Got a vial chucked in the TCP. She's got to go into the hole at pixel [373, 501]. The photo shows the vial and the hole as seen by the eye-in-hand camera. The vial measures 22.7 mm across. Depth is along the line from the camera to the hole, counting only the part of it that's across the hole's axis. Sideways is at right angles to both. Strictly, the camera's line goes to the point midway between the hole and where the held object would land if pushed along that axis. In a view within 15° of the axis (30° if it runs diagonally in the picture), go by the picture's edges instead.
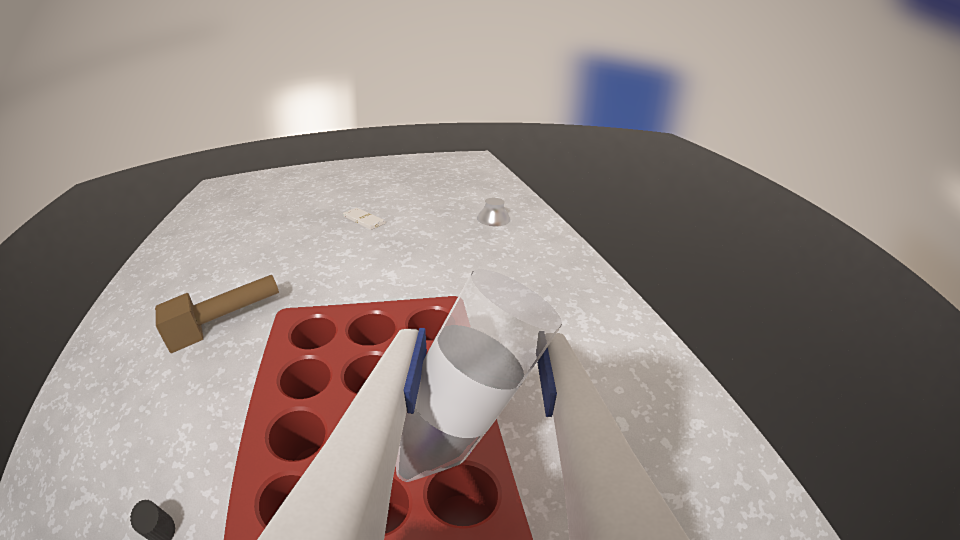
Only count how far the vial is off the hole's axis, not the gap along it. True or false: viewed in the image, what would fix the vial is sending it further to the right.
False

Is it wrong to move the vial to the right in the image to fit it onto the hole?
Yes

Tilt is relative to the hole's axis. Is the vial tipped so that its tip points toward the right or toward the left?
Its tip points toward the left.
